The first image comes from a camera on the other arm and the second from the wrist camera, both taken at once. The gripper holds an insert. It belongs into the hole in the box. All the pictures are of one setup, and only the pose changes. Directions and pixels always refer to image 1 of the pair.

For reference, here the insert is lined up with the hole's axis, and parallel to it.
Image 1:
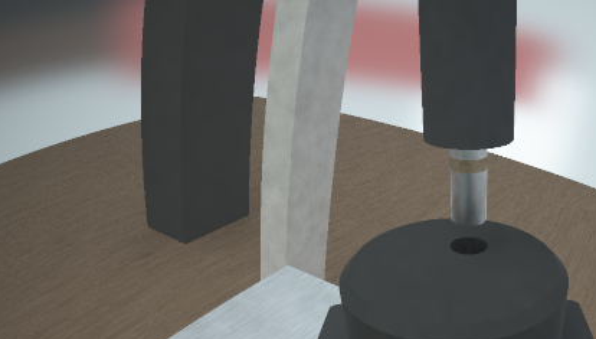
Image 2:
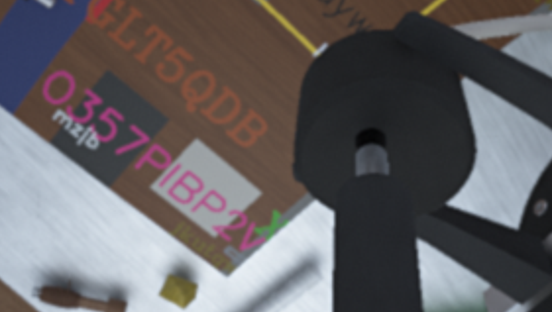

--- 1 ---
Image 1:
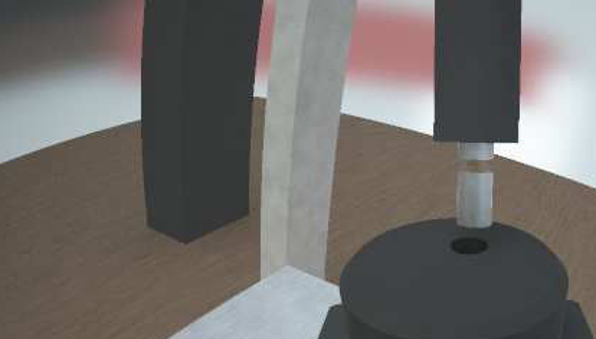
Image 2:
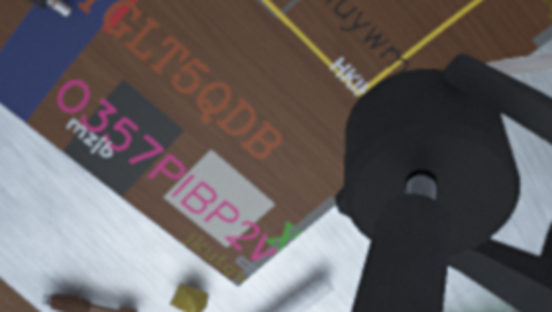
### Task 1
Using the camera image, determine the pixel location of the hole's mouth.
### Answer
[468, 245]
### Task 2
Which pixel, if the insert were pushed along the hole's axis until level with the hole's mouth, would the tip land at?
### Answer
[474, 242]

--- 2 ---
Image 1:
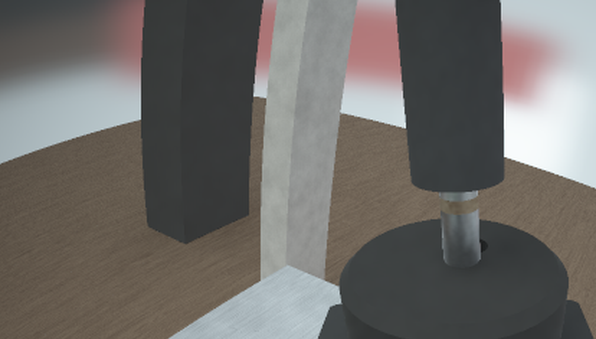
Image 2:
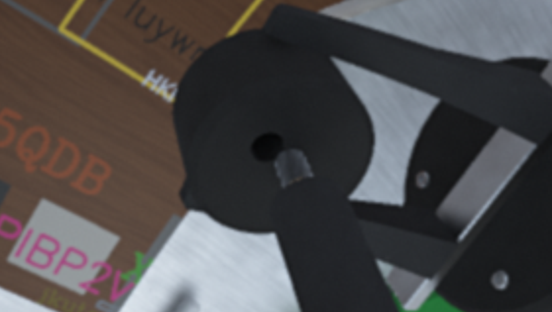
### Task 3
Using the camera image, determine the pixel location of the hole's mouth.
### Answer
[468, 245]
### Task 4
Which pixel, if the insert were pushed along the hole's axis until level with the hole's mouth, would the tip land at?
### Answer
[462, 261]

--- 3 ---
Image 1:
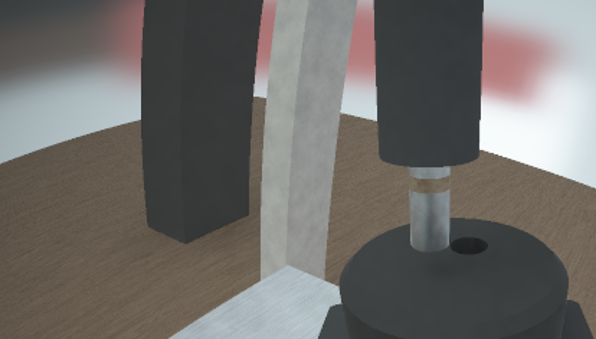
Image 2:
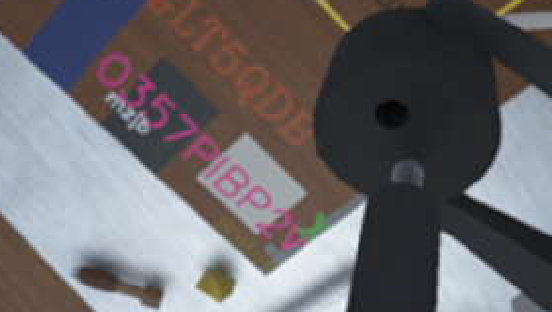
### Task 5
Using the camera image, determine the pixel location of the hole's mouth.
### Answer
[468, 245]
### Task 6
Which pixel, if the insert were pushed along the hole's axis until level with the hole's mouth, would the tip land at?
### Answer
[431, 271]

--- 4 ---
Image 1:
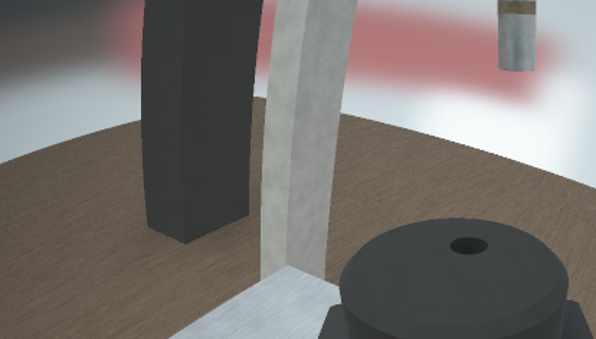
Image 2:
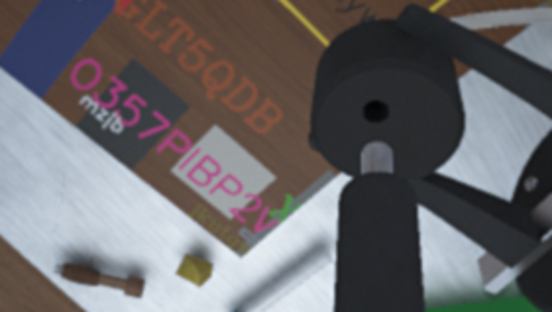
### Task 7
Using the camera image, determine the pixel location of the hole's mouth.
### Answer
[468, 245]
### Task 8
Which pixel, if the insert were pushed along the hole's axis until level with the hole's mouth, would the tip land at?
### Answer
[510, 232]
